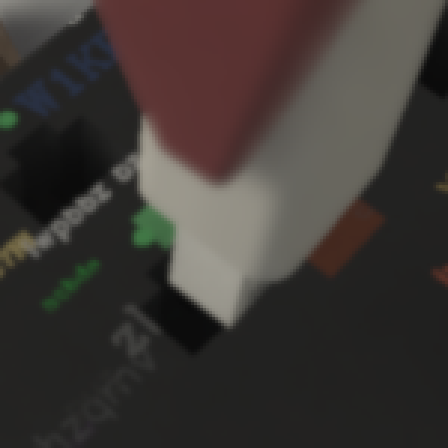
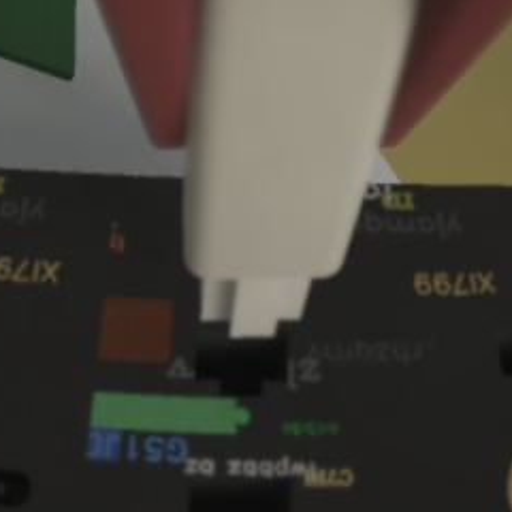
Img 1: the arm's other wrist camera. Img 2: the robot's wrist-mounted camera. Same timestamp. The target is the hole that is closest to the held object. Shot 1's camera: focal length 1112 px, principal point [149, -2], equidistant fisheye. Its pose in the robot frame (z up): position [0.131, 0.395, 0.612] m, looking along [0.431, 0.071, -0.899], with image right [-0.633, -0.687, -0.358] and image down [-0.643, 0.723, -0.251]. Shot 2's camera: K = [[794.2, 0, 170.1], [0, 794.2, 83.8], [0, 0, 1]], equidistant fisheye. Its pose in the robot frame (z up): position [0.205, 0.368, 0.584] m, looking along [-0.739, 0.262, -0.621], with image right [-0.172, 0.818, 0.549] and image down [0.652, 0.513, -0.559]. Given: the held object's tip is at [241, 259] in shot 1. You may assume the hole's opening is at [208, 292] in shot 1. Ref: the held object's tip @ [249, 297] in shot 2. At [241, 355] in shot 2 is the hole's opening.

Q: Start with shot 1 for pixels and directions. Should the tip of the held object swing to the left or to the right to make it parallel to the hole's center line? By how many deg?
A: 1 degree right
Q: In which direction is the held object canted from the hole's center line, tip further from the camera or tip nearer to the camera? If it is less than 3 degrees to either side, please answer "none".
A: none
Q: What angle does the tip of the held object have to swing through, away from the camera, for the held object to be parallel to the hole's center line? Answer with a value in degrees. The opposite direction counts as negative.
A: -1
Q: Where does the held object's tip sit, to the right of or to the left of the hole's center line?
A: Right
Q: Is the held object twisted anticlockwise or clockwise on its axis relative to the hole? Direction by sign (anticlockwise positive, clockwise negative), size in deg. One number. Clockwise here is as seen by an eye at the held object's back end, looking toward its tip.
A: 3
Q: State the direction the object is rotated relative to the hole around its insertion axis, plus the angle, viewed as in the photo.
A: counterclockwise, 3°
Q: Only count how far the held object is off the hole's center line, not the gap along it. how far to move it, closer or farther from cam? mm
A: farther, 1.6 mm
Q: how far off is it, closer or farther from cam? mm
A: closer, 1.6 mm
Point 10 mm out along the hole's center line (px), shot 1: [216, 243]
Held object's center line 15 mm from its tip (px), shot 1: [262, 172]
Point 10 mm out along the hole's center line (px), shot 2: [248, 321]
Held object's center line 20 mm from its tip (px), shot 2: [265, 197]
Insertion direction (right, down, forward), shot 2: [0.00, 0.69, 0.72]
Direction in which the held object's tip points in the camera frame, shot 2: [0.00, 0.71, 0.70]
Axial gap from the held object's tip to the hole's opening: 10.8 mm
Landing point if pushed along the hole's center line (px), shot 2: [242, 335]
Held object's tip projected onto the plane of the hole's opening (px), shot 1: [230, 310]
